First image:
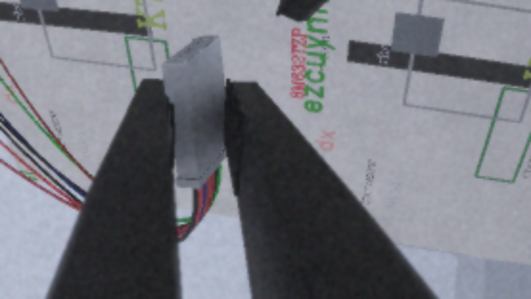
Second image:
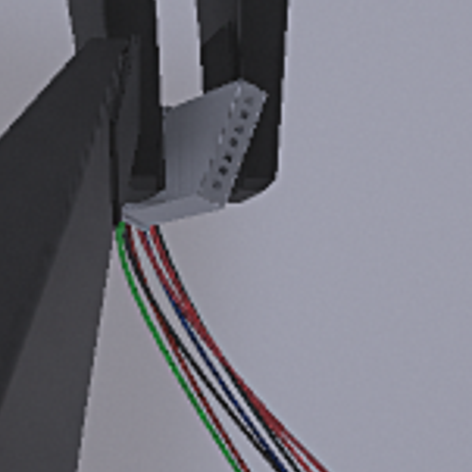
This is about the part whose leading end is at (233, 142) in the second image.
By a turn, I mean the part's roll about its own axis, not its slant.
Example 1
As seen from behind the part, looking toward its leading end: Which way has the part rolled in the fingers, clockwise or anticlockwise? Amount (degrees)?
25.5° anticlockwise
